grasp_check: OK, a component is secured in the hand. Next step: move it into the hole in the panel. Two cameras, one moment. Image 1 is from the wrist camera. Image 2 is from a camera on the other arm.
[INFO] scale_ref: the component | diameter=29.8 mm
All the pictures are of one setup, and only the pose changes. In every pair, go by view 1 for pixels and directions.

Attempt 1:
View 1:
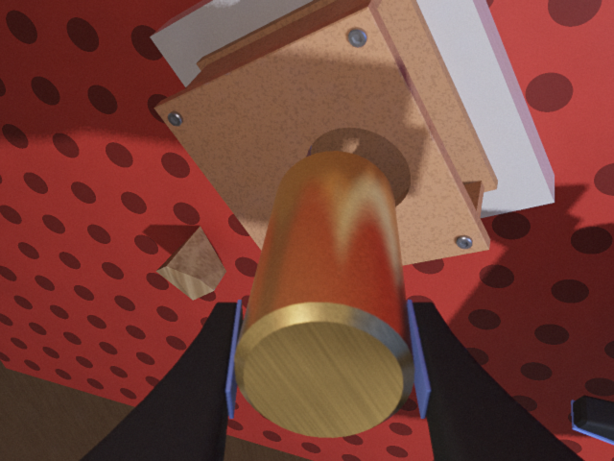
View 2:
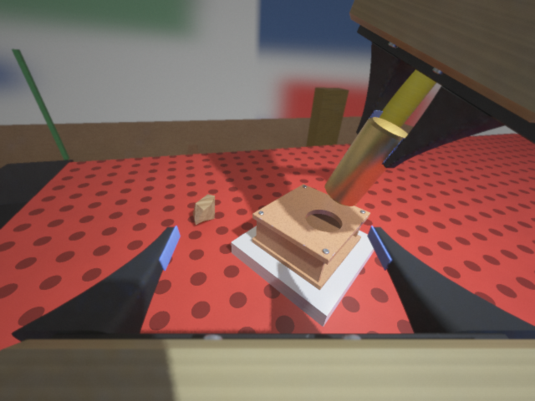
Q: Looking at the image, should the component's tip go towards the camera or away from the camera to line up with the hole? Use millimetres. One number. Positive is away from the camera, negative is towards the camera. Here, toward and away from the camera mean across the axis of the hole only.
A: +9
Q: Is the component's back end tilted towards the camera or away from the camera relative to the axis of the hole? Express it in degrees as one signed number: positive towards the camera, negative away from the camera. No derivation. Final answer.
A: +16
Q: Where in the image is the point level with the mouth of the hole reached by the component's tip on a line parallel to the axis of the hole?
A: (358, 146)

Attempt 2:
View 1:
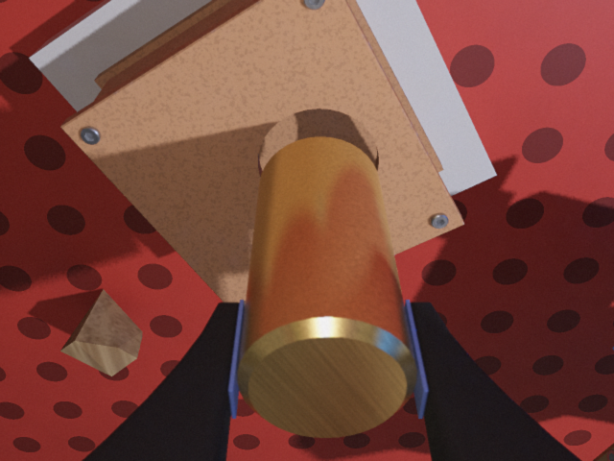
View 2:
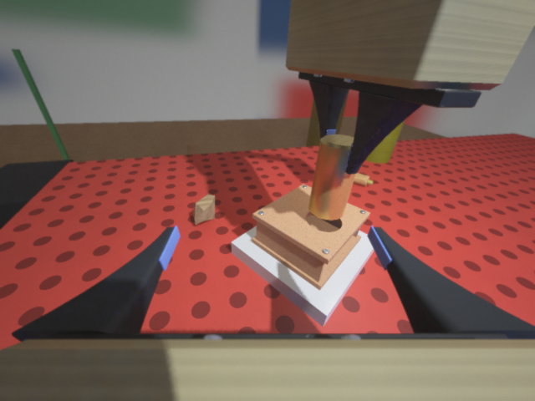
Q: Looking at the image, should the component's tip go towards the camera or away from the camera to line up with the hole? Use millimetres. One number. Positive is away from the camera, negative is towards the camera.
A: 0
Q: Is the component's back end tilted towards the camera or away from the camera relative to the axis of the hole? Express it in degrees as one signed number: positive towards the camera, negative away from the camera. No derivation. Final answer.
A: 0
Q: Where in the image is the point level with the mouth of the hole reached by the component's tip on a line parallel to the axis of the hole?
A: (318, 166)
